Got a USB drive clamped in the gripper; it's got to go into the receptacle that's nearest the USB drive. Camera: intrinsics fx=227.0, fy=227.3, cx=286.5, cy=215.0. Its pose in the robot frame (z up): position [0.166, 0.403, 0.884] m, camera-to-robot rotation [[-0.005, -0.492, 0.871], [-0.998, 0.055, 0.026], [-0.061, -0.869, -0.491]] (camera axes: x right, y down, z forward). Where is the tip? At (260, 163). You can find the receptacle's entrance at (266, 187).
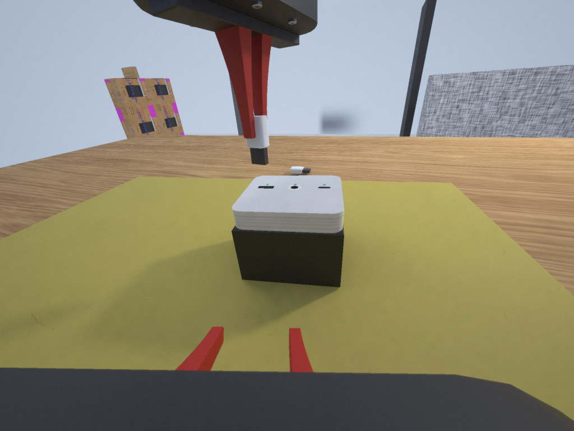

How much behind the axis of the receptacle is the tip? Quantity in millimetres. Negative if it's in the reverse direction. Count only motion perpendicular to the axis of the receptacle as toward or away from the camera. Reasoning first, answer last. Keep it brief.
Tip at (260, 163), receptacle at (266, 187)
Gap along the axis ≈ 19.3 mm
Pushed straight in, it lands at (263, 188)
Its miss has a component of 1.0 px toward the viewer
Scale that way ≈ 0.49 px/mm
Offset = 1.0 / 0.49 = 2.0 mm
Final answer: -2.0

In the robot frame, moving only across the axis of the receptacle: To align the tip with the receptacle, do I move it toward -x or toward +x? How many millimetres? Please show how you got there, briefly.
Move to the right ≈ 2.3 mm, along [0.13, -0.99, 0.00]
Move away from the viewer ≈ 2.1 mm, along [0.99, 0.13, 0.00]
x: 2.3 × 0.13 + 2.1 × 0.99 = 2.4 mm
Final answer: +x, 2.4 mm

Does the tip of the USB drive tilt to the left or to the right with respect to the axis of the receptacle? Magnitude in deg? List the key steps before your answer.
Tip at (260, 163)
30 mm back along its center line: (255, 118)
If it were straight, that would be at (254, 119)
The difference has a component of 0.5 px to the right
At about 1.52 px/mm, that's 0.5 / 1.52 = 0.3 mm
Its tail end leans asin(0.3 / 30) = 1° that way, so its tip points to the left
Final answer: Left, 1 degree

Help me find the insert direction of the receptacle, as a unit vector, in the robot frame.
[0.00, 0.00, -1.00]

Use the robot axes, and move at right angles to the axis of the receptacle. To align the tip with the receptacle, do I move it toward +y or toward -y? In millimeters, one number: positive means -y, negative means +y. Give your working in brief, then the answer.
Move to the right ≈ 2.3 mm, along [0.13, -0.99, 0.00]
Move away from the viewer ≈ 2.1 mm, along [0.99, 0.13, 0.00]
y: 2.3 × -0.99 + 2.1 × 0.13 = -2.0 mm
Final answer: 2.0

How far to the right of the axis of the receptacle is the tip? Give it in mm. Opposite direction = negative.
-2.3

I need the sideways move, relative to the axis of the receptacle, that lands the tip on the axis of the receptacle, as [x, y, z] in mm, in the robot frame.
[2.4, -2.0, 0.0]
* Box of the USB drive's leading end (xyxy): [251, 162, 268, 165]
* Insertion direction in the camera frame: [0.06, 0.87, 0.49]
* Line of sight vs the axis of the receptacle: 68 degrees
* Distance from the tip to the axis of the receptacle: 3.1 mm
